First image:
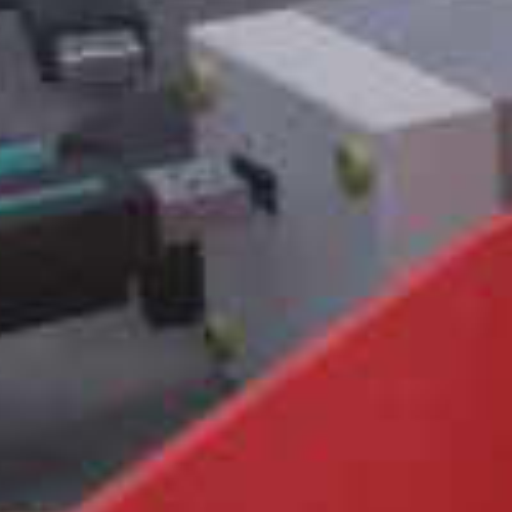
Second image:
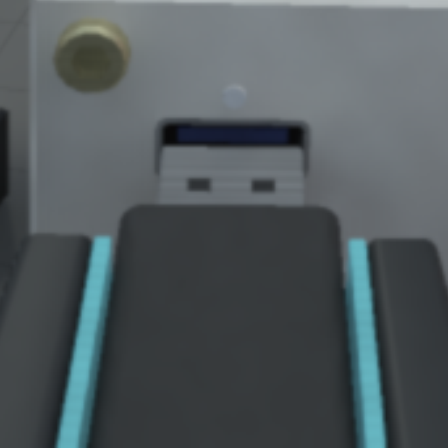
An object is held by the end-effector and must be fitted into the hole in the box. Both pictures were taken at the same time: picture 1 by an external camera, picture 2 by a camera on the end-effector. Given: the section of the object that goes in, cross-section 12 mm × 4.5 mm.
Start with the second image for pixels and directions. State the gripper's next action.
It's lined up and straight, so push it straight in.

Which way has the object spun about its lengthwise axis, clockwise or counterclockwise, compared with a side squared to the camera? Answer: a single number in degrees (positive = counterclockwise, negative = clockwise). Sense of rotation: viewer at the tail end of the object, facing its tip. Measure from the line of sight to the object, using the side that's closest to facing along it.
-0.4
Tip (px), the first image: (230, 188)
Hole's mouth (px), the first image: (254, 184)
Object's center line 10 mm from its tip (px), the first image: (149, 206)
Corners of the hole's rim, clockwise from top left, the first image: (231, 150), (276, 176), (278, 218), (234, 192)
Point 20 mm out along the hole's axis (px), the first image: (91, 218)
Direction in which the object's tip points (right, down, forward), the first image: [0.84, -0.14, 0.52]
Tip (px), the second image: (231, 169)
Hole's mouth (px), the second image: (232, 149)
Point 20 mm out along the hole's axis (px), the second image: (226, 300)
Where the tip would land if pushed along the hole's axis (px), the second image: (232, 149)
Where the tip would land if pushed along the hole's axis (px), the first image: (254, 183)
